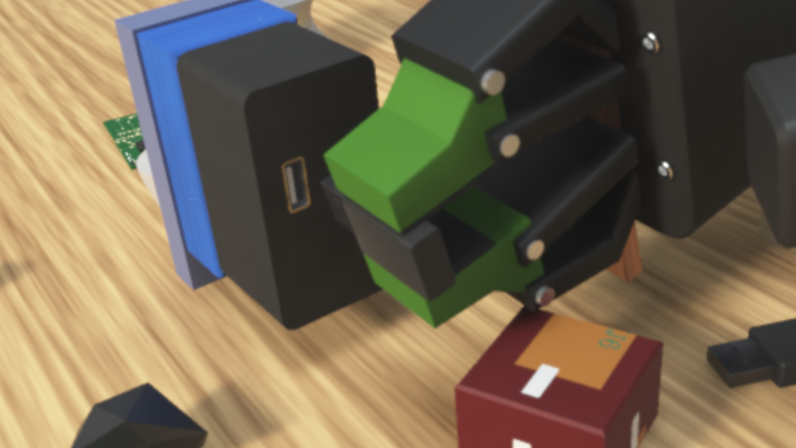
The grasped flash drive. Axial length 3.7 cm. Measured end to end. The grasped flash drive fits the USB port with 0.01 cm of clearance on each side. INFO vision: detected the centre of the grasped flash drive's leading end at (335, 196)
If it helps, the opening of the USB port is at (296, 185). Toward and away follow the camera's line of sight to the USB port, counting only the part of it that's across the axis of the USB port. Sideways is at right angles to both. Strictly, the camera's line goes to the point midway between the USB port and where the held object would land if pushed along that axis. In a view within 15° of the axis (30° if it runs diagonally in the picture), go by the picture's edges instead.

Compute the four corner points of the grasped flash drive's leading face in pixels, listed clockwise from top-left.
(319, 181), (335, 170), (351, 210), (336, 221)
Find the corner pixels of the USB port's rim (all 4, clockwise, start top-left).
(283, 165), (301, 158), (308, 204), (291, 211)
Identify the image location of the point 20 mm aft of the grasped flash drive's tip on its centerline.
(385, 231)
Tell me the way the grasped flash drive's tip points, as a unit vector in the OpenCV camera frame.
[-0.57, -0.43, 0.70]
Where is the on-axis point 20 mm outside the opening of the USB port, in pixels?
(341, 215)
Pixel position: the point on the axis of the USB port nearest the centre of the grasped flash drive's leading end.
(327, 205)
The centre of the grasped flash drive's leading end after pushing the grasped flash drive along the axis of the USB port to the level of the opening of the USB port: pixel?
(304, 176)
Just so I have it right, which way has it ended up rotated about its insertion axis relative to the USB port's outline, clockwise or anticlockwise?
Anticlockwise
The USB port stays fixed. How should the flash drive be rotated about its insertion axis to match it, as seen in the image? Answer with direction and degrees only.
clockwise 15 degrees
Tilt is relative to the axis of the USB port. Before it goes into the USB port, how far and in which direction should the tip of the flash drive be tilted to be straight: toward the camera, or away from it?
2° away from the camera
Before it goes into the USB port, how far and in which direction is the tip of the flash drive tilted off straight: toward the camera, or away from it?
2° toward the camera
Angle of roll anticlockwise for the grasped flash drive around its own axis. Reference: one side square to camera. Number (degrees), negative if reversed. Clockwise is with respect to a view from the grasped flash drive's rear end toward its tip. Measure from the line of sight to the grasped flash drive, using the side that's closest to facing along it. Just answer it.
-26
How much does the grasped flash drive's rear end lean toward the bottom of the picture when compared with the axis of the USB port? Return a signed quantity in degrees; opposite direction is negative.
1
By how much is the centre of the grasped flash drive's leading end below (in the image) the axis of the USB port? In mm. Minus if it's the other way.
-2.9
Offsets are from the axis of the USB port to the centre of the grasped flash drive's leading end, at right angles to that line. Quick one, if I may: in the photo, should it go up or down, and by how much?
Down, 2.9 mm
